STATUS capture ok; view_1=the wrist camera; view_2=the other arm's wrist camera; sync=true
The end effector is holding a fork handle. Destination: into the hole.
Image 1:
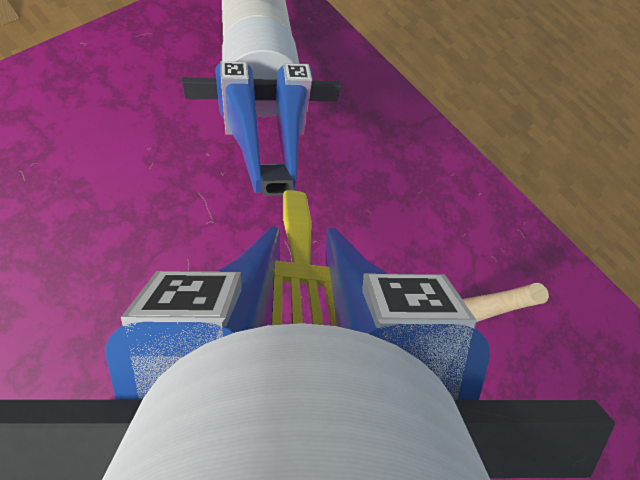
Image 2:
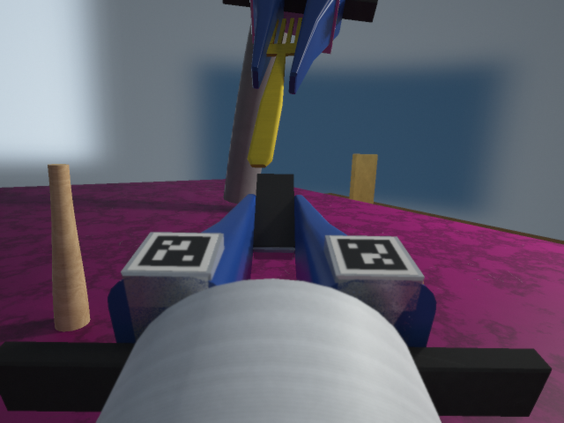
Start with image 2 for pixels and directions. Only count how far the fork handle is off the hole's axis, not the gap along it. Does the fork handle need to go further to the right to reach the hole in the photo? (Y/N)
Y
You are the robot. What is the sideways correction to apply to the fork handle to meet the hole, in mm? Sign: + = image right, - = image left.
+8.3 mm
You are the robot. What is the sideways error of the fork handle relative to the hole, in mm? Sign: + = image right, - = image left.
-8.3 mm
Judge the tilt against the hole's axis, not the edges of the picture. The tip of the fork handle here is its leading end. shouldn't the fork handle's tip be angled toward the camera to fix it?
yes
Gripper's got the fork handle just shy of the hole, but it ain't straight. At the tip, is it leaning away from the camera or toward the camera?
Away
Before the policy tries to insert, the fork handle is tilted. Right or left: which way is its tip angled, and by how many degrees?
Left, 7 degrees
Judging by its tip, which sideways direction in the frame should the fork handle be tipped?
Right
